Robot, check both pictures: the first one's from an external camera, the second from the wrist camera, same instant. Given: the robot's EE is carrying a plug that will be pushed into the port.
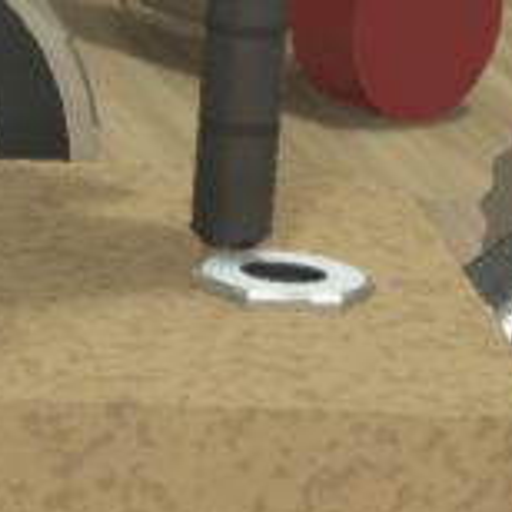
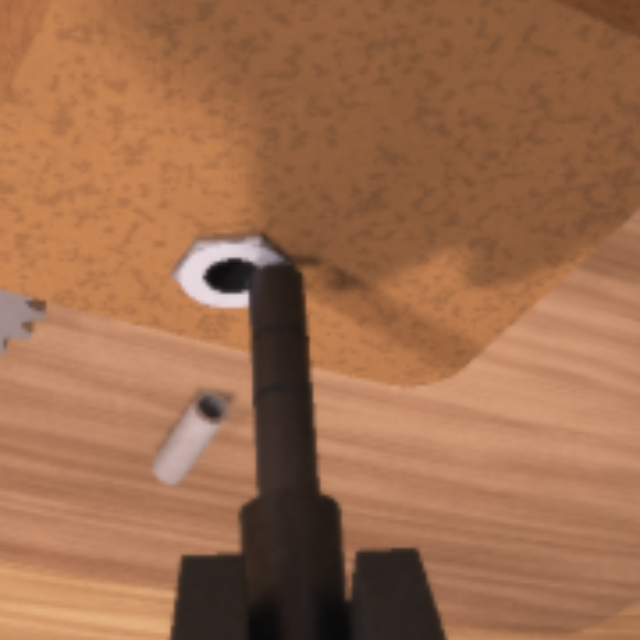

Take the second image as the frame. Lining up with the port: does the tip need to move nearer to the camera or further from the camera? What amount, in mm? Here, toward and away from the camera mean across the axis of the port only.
1.7 mm further
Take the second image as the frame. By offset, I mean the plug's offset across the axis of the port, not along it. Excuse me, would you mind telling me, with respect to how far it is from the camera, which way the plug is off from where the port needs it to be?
Too near the camera
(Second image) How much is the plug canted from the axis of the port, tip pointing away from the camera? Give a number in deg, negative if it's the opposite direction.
0
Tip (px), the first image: (230, 243)
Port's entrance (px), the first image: (283, 272)
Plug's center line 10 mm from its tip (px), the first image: (239, 115)
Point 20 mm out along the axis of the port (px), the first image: (304, 14)
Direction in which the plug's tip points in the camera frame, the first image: [-0.09, 0.92, 0.37]
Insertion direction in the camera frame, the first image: [-0.09, 0.92, 0.37]
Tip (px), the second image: (275, 274)
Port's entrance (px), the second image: (233, 276)
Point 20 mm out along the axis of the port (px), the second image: (238, 426)
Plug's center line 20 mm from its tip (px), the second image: (284, 426)
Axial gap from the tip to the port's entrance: 1.3 mm
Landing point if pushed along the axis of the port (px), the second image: (274, 265)
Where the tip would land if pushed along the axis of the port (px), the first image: (228, 259)
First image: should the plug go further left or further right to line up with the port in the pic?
further right
